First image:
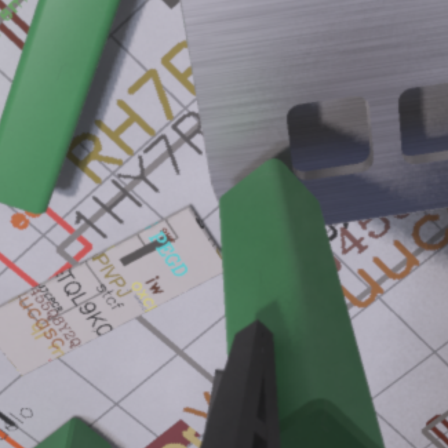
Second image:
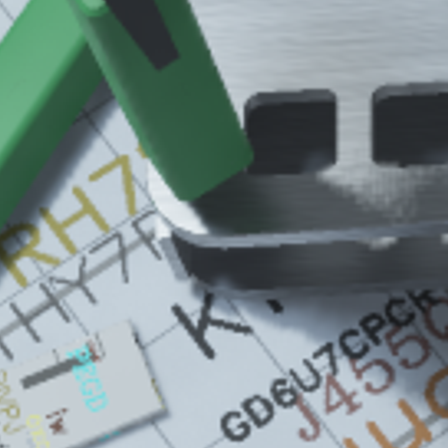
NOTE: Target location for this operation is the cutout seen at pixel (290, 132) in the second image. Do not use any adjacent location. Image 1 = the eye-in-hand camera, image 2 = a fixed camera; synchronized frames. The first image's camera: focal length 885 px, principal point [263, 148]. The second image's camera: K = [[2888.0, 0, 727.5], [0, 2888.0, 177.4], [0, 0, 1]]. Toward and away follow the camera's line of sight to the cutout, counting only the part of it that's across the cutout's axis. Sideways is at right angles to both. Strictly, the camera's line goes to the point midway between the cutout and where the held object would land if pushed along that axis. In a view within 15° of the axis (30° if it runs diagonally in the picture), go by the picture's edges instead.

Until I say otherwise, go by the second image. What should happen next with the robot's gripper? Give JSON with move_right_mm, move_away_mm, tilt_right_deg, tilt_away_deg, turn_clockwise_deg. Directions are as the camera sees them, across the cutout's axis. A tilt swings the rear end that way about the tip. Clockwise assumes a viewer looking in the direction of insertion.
{"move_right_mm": 20.5, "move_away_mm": 3.1, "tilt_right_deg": 1, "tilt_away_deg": 2, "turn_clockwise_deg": 32}
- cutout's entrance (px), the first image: [330, 138]
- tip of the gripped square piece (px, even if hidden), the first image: [269, 202]
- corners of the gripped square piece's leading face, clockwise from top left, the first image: [220, 199], [274, 158], [317, 204], [264, 244]
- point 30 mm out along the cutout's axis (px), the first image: [348, 188]
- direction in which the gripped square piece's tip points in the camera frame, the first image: [-0.07, -0.42, 0.90]
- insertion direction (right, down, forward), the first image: [-0.07, -0.39, 0.92]
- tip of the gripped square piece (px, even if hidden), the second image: [198, 152]
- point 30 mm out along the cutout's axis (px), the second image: [267, 67]
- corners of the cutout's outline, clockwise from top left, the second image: [243, 93], [338, 87], [337, 171], [241, 177]
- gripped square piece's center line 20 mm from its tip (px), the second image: [179, 112]
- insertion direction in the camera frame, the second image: [0.03, 0.46, 0.89]
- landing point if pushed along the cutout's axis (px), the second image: [208, 176]
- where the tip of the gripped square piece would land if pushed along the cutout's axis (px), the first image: [265, 183]
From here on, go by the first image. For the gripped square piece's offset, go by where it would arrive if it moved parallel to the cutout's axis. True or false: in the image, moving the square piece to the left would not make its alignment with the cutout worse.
False
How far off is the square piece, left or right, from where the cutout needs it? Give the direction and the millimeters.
19.3 mm left
